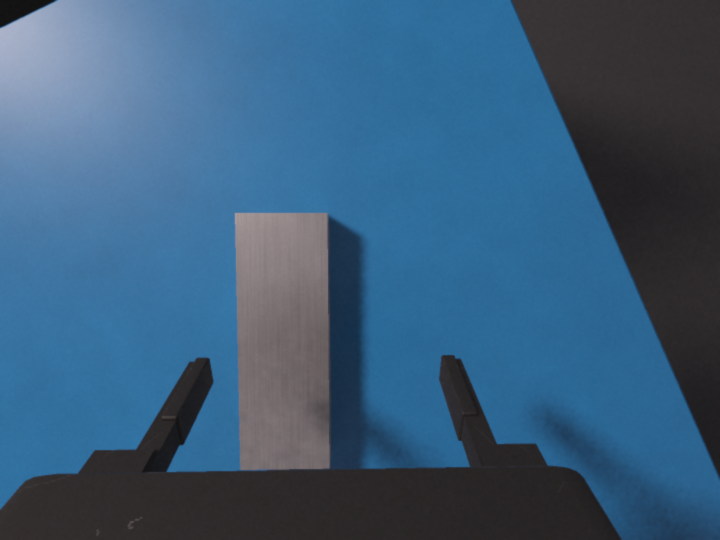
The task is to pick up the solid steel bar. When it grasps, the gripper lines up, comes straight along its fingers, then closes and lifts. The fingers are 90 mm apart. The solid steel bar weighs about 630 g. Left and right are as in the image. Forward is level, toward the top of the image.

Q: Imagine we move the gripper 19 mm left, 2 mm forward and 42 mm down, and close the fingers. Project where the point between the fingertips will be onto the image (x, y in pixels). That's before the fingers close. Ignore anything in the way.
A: (294, 340)

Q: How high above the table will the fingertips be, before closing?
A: 9 mm

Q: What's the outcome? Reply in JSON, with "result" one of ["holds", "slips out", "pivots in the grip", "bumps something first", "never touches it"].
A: {"result": "holds"}

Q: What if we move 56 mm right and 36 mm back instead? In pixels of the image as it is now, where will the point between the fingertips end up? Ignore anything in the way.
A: (465, 455)

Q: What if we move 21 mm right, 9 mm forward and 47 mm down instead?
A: (373, 323)
